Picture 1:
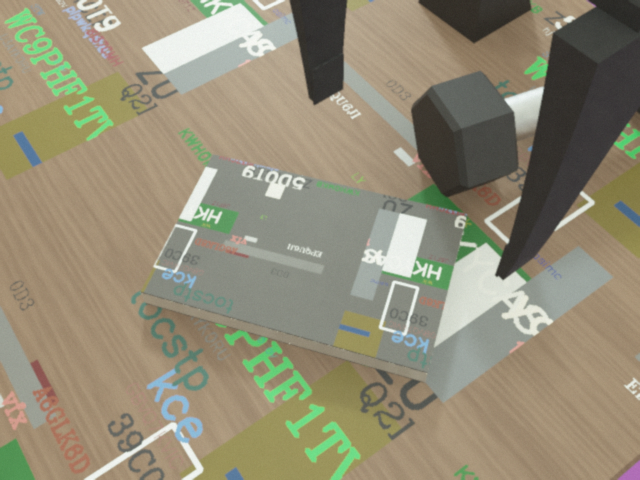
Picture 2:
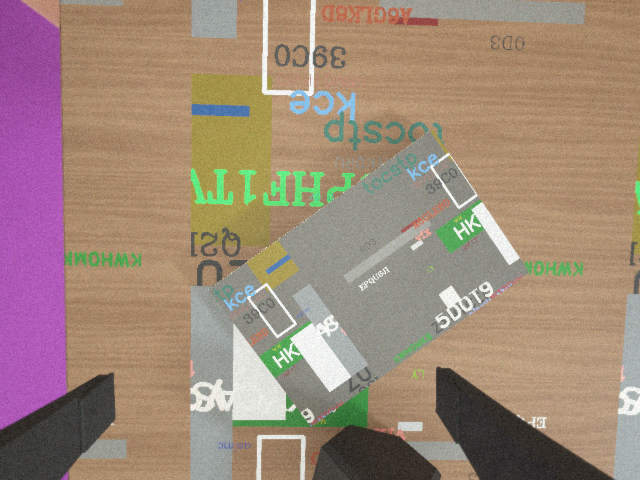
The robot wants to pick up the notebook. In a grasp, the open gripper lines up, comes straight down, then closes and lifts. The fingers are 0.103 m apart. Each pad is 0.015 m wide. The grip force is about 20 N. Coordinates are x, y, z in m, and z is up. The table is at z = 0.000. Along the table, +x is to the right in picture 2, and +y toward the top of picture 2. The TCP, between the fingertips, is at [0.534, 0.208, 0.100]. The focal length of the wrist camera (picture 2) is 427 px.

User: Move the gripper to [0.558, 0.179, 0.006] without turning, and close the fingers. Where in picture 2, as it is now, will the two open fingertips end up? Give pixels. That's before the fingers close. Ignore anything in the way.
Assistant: [238, 372] and [425, 368]

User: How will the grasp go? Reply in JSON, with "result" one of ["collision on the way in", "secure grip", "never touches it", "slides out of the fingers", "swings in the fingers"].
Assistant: {"result": "slides out of the fingers"}

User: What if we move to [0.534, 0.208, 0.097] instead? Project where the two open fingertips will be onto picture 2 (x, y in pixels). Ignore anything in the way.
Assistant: [119, 391] and [432, 385]

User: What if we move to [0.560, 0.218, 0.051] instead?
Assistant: [227, 322] and [462, 319]
